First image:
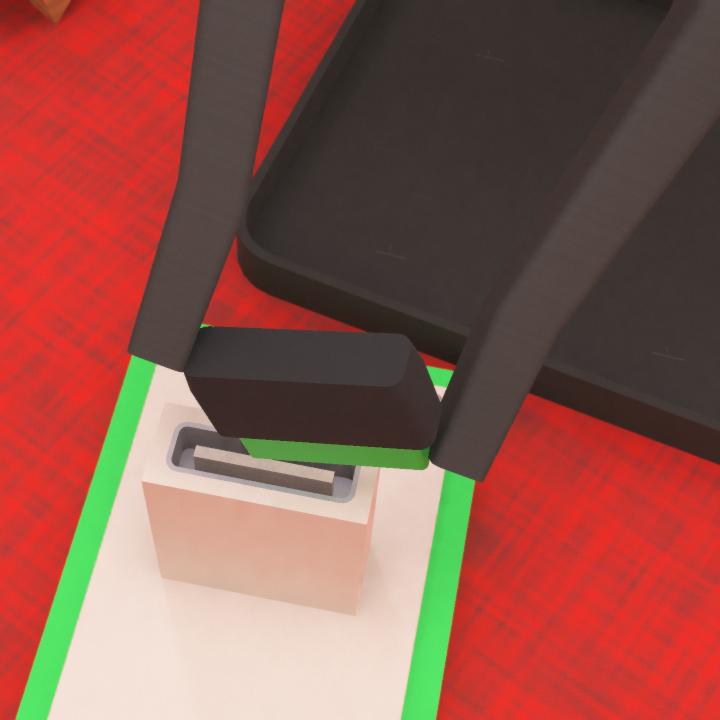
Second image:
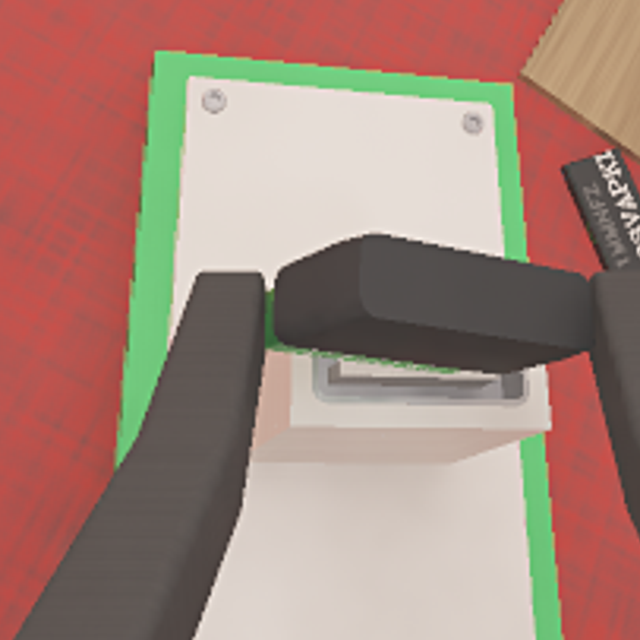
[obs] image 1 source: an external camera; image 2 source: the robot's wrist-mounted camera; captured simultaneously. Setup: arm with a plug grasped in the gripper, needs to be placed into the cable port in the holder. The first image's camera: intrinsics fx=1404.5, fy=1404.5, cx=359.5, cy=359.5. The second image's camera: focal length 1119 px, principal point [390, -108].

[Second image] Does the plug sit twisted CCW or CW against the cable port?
It sits twisted 2° CW.
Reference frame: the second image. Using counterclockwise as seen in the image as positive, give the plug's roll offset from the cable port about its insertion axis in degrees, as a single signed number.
-2
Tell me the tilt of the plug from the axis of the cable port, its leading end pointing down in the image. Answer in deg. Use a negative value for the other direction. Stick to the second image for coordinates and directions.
0
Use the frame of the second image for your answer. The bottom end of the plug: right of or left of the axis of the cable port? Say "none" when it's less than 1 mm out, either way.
Left
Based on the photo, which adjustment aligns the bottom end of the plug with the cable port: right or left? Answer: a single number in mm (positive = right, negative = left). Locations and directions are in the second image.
+15
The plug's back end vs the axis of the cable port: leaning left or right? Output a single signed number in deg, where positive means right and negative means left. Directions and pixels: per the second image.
+18
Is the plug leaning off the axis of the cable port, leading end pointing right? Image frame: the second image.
No
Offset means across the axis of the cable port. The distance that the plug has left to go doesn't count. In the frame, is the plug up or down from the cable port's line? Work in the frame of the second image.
It's up from the line in the frame.
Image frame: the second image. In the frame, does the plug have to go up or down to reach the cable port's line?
It has to go down in the frame.
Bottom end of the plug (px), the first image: [341, 445]
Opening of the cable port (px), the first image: [263, 462]
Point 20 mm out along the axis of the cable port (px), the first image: [262, 410]
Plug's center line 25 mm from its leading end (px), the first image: [300, 367]
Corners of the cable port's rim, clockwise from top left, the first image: [181, 425], [357, 458], [348, 499], [169, 465]
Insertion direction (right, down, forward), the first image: [-0.04, 0.51, 0.86]
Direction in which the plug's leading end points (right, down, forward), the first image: [0.25, 0.55, 0.80]
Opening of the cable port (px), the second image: [422, 368]
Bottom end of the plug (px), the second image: [361, 333]
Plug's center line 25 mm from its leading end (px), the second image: [468, 299]
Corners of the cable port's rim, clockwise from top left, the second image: [318, 336], [519, 342], [524, 399], [318, 396]
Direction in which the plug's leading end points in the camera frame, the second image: [-0.57, 0.45, 0.69]
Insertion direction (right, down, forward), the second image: [-0.29, 0.52, 0.80]
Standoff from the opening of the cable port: 16 mm
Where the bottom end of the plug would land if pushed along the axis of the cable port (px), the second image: [333, 355]
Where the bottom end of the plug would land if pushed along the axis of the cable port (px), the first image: [338, 484]
